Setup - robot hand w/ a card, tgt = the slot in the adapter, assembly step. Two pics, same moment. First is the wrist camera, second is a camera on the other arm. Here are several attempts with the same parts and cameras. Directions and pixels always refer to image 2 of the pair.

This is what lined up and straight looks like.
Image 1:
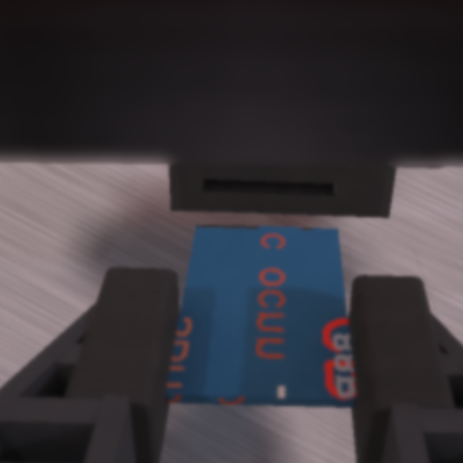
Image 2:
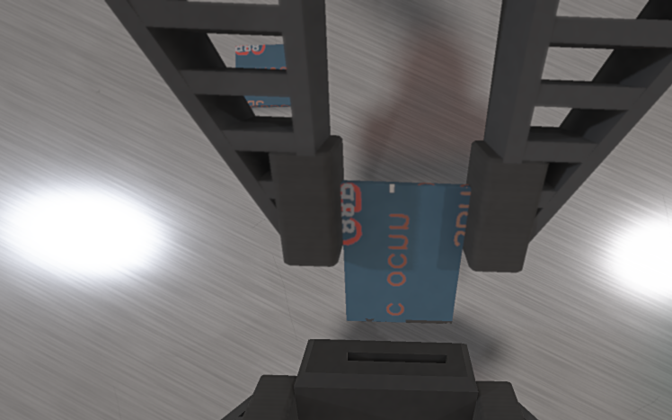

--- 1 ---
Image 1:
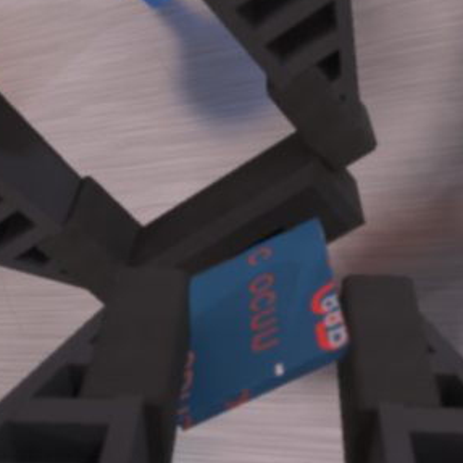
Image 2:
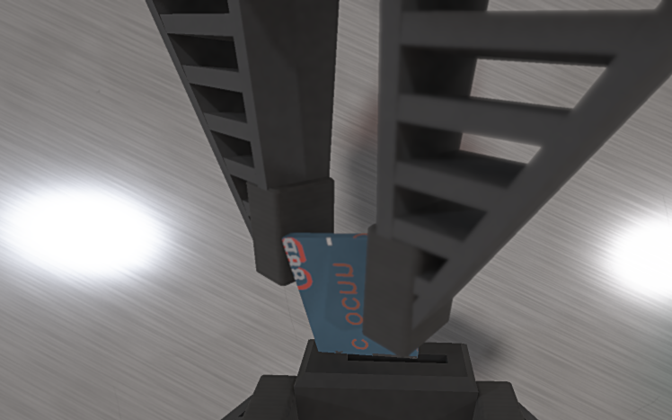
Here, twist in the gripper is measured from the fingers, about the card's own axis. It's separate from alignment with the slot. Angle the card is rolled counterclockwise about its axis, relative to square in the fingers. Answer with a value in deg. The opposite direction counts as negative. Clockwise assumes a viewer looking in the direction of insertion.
+28

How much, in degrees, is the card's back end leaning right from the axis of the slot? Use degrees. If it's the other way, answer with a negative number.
-8

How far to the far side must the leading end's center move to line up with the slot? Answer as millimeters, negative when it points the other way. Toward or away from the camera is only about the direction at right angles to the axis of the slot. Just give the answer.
+1.8

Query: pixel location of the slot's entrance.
x=397, y=357

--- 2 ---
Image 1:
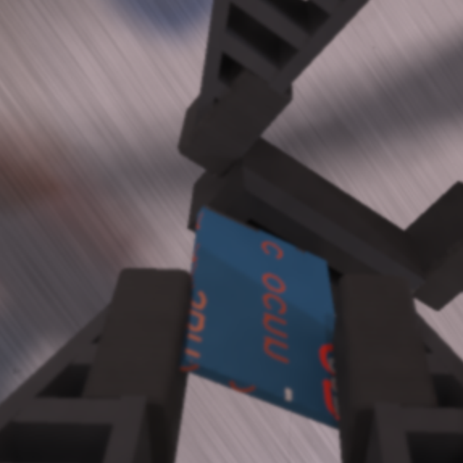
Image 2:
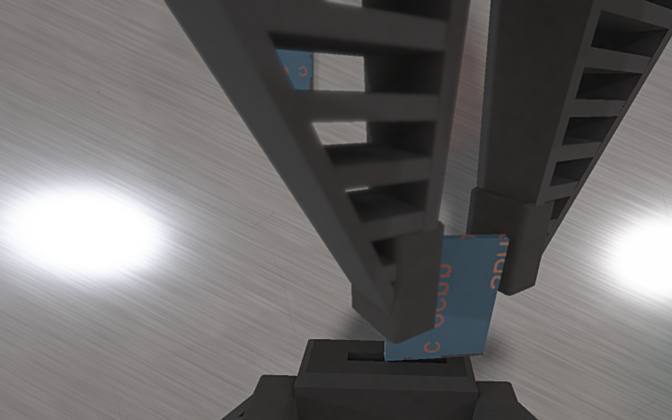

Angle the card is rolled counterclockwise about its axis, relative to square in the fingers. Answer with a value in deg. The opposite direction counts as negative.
-29

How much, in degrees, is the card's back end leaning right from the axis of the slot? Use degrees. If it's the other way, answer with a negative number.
+1

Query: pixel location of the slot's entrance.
x=397, y=357

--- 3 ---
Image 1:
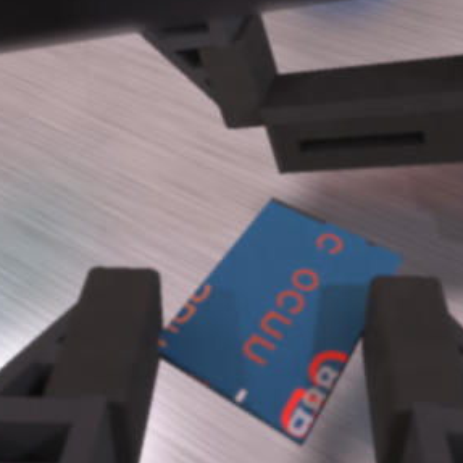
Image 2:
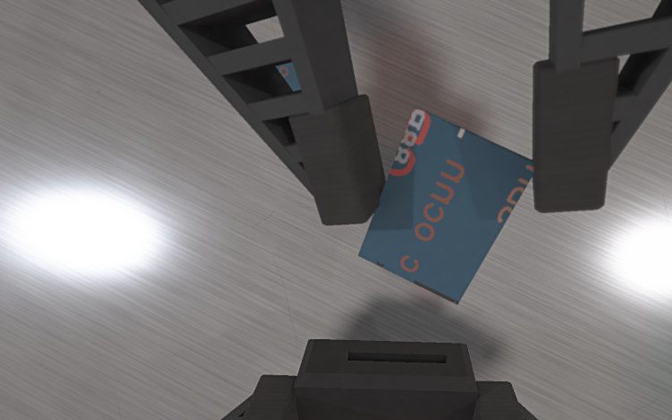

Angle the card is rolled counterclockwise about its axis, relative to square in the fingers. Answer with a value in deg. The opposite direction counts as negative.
+3

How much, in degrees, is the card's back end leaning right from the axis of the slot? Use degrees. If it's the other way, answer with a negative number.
+19

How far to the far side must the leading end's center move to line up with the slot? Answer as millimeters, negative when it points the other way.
-1.2

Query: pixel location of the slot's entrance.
x=397, y=357
